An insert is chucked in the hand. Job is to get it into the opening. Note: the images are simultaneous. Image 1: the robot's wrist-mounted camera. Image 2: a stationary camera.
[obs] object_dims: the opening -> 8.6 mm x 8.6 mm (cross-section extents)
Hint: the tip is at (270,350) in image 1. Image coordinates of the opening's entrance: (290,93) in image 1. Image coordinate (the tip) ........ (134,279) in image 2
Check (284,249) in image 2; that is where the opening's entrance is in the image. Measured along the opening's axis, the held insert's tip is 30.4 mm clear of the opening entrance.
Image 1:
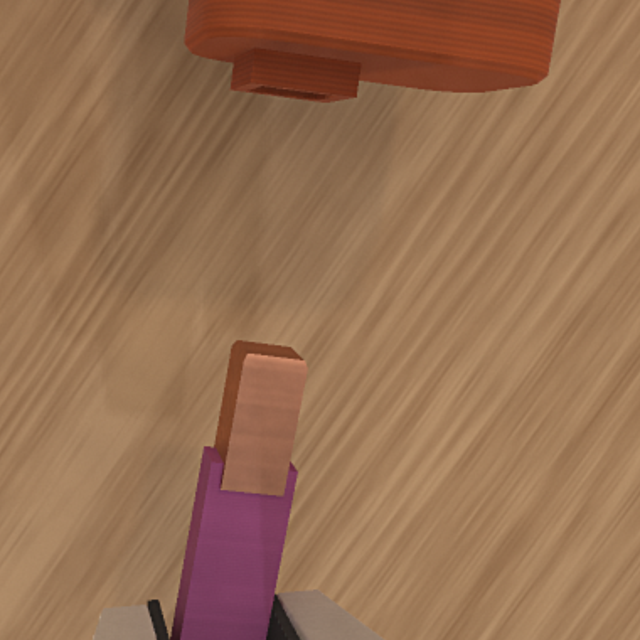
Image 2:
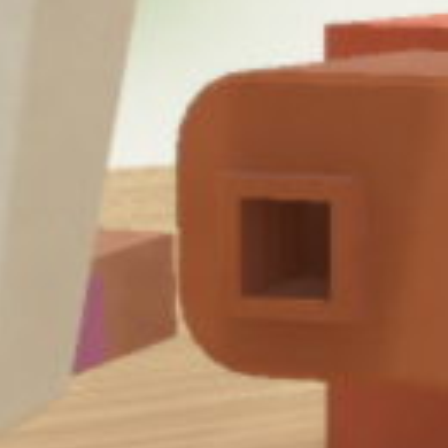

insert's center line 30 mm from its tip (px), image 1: (228,577)
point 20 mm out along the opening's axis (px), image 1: (268,262)
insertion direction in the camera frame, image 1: [0.12, -0.98, -0.16]
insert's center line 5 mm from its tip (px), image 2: (100,290)
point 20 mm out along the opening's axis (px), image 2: (180,277)
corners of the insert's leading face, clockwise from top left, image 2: (91,231), (173,235), (177,327), (95,321)
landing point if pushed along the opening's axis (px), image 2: (298,235)
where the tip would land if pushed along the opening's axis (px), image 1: (304,94)
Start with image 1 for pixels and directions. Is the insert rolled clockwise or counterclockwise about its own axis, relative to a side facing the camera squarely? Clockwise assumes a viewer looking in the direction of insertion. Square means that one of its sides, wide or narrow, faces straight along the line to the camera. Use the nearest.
clockwise
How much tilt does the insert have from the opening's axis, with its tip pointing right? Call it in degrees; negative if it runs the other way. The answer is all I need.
3
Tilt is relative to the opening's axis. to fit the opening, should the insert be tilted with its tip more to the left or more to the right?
left
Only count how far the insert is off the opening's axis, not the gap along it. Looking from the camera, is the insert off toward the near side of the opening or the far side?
Near side
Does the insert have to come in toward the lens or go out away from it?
out
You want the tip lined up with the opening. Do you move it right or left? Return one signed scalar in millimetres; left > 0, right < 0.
1.6
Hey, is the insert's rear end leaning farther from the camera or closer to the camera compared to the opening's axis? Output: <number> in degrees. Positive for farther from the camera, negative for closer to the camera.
2
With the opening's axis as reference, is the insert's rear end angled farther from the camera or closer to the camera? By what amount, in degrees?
farther, 2°
